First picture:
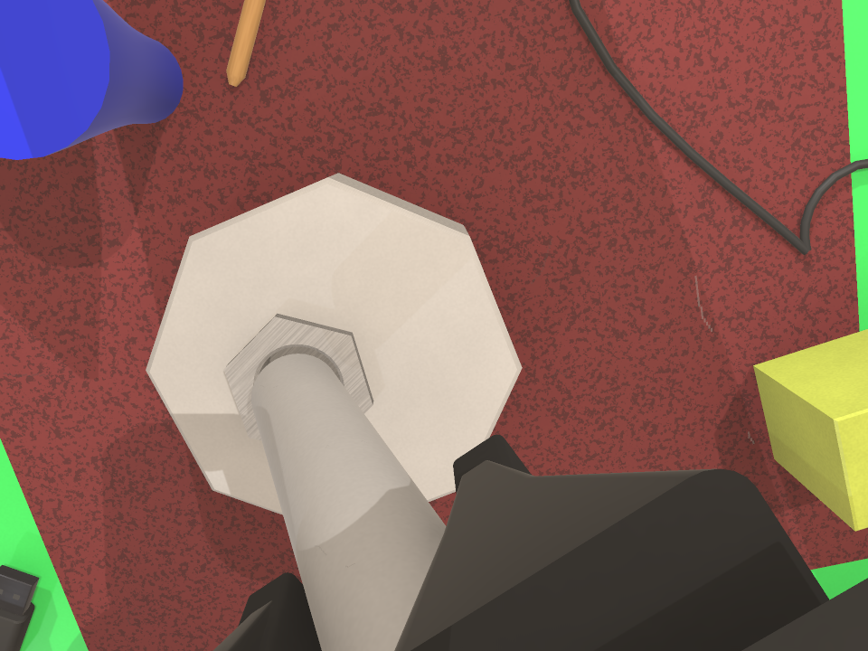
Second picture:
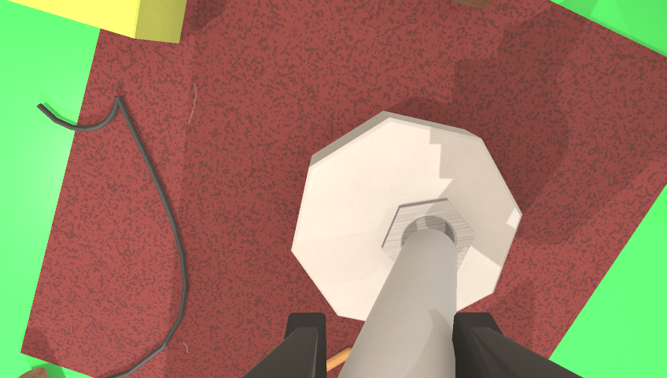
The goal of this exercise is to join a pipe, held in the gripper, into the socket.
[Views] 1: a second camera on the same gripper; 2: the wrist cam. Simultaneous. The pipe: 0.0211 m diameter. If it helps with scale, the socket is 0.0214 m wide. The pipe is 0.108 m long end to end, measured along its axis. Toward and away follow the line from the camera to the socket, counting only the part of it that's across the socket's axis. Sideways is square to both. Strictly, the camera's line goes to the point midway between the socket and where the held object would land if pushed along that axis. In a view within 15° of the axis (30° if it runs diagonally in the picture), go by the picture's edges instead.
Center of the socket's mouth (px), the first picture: [299, 387]
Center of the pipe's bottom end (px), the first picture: [296, 396]
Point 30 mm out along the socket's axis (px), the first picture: [276, 435]
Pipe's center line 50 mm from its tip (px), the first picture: [339, 483]
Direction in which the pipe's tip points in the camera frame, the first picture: [-0.33, -0.22, 0.92]
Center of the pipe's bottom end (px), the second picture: [429, 255]
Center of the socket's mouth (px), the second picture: [428, 242]
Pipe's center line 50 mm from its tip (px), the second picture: [417, 304]
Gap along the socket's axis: 11 mm
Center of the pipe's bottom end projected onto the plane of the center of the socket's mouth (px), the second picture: [423, 243]
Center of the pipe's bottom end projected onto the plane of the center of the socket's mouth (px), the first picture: [303, 381]
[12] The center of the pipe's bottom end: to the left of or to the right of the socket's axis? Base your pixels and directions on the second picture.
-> Left
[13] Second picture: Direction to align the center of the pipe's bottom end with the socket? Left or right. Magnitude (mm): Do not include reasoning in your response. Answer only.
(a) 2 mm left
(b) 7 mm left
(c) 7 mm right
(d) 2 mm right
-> d
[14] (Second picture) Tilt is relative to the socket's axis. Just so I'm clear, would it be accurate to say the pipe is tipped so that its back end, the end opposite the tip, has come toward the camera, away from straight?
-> Yes
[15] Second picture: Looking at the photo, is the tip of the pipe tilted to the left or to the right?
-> To the right.
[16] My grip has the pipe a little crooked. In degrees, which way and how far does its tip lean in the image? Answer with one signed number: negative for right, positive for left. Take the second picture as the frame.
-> -10°
